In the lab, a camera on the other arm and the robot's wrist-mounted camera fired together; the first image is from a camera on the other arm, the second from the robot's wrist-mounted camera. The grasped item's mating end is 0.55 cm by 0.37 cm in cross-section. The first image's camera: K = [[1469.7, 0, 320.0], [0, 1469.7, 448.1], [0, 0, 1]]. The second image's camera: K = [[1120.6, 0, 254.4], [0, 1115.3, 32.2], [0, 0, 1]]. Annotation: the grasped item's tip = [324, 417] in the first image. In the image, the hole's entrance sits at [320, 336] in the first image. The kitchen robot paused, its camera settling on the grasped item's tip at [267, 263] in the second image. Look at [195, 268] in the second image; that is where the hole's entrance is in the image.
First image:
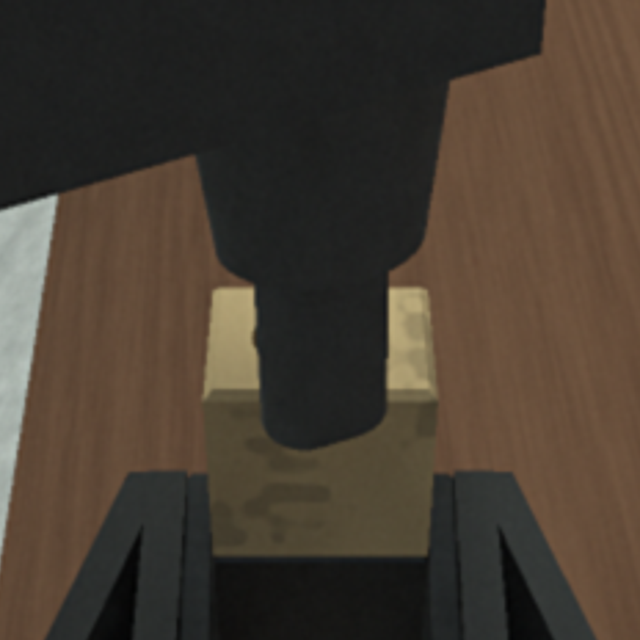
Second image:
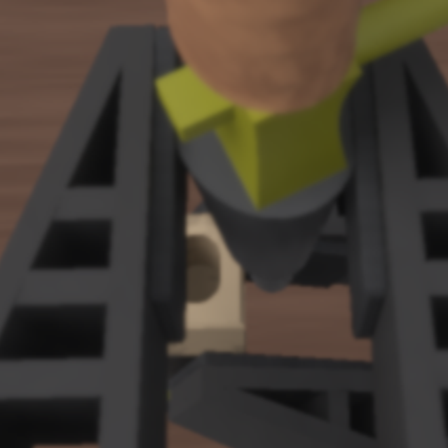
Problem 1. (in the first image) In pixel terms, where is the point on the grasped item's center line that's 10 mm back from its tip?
[320, 213]
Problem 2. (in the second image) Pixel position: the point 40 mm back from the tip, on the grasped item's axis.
[262, 56]
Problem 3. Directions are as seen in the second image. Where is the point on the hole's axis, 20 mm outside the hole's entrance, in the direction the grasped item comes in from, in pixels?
[182, 183]
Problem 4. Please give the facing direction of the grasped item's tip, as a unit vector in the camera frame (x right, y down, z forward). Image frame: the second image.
[0.02, 0.47, 0.88]
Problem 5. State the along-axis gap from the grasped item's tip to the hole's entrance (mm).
0 mm
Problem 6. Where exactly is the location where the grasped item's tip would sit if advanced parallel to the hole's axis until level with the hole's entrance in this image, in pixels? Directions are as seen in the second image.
[267, 265]
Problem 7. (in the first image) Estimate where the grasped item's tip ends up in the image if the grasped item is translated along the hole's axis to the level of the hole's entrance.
[324, 425]
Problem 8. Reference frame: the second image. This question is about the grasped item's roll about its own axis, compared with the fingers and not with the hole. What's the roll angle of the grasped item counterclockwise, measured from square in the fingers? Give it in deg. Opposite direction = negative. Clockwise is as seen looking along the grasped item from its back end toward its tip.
+26
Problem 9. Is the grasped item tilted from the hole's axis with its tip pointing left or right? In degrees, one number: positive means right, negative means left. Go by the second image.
+1
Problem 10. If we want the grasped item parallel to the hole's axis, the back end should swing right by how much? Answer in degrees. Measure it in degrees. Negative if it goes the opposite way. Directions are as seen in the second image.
+1
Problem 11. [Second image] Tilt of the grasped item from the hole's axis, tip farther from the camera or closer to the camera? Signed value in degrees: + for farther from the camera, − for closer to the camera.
+1
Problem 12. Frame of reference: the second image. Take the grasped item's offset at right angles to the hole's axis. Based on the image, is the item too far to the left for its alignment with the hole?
No
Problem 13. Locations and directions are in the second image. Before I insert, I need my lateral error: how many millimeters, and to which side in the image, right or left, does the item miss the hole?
6 mm, right
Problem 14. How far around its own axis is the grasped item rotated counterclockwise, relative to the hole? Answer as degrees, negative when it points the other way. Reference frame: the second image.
+26
